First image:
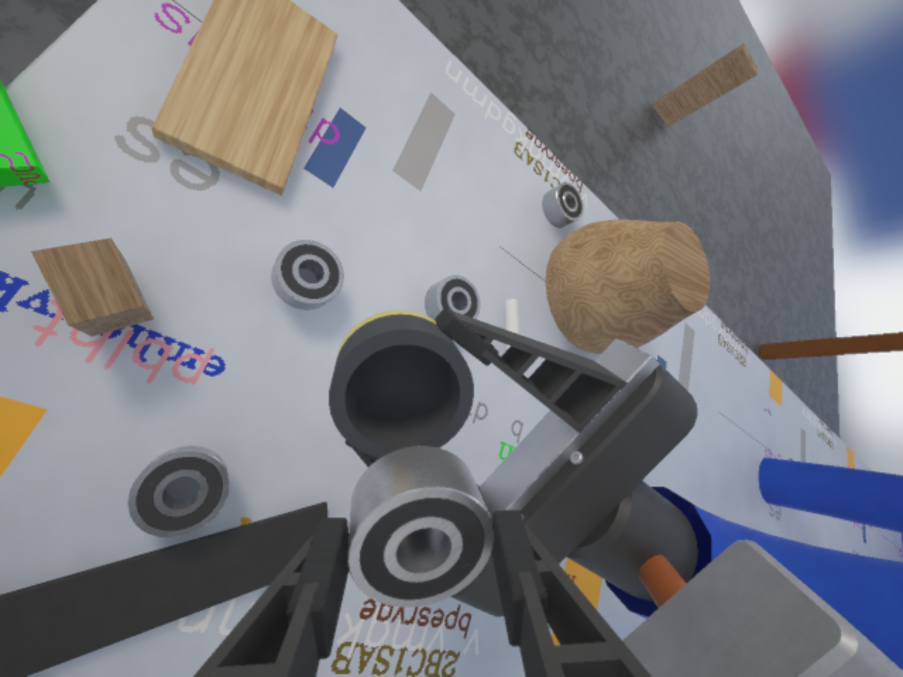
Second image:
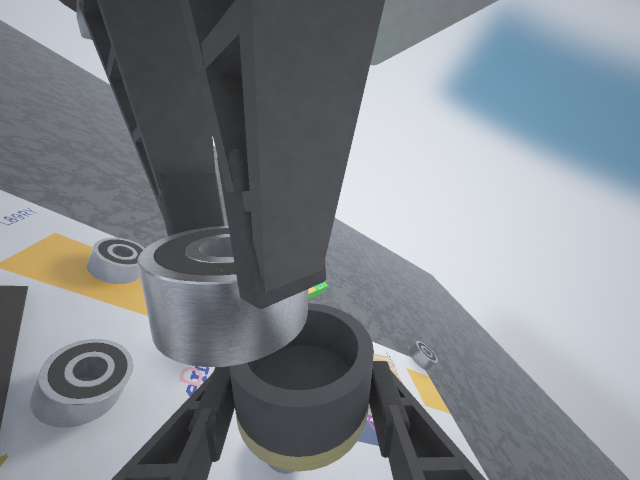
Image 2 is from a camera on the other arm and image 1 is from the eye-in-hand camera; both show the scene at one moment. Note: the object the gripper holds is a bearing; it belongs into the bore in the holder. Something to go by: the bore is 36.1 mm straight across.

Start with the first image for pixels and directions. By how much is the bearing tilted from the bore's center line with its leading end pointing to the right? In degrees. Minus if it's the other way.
-1.0
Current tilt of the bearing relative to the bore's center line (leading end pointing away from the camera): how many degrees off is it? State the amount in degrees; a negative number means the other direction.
1.9
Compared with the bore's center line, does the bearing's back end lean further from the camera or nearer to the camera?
Nearer
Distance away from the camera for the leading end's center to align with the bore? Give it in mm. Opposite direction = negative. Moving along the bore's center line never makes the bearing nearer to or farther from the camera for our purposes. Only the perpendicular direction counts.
-20.9
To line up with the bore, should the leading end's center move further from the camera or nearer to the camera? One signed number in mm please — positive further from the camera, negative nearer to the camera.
-20.9
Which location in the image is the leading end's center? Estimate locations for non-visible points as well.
(415, 501)
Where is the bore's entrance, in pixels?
(404, 398)
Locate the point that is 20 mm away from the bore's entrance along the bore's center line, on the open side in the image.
(410, 433)
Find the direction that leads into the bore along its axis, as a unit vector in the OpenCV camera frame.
[-0.20, -0.32, 0.93]
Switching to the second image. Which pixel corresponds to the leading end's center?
(235, 311)
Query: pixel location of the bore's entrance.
(302, 341)
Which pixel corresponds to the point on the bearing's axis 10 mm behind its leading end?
(233, 274)
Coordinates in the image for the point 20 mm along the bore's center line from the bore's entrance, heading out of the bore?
(301, 287)
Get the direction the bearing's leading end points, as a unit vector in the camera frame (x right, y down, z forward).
[-0.05, 0.95, 0.32]
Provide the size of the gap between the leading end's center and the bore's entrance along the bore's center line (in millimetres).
21.3
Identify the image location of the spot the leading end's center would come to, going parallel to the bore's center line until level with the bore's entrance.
(243, 378)
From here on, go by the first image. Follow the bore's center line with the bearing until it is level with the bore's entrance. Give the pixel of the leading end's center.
(408, 454)
